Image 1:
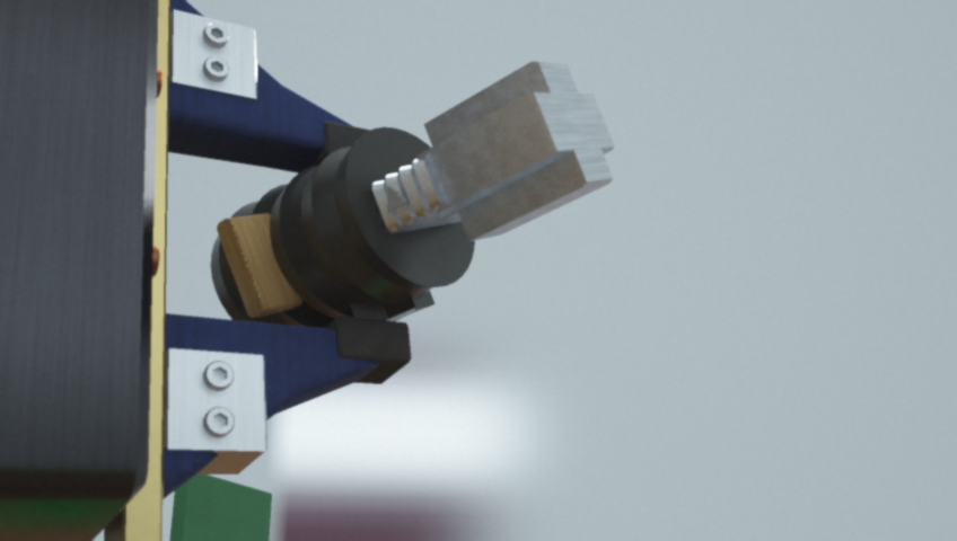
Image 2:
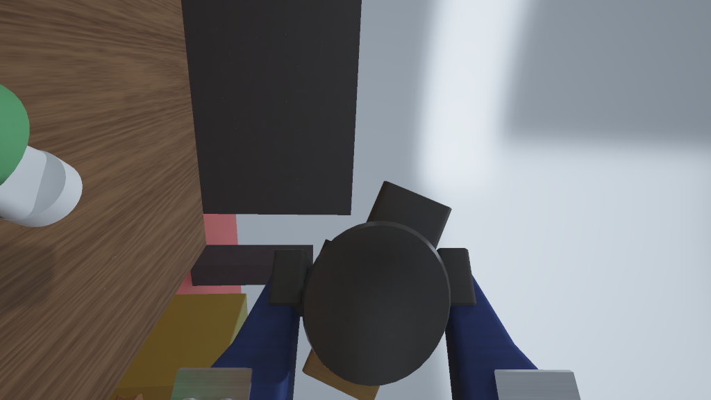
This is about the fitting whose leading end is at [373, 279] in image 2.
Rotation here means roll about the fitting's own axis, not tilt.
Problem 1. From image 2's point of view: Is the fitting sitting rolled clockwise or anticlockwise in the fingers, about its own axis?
clockwise

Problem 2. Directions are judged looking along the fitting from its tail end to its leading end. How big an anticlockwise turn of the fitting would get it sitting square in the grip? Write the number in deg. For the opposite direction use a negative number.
+24

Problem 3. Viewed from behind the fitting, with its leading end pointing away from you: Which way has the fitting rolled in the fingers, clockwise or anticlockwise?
clockwise

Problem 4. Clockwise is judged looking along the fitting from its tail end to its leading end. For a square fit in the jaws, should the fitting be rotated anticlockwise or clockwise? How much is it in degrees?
anticlockwise, 24°
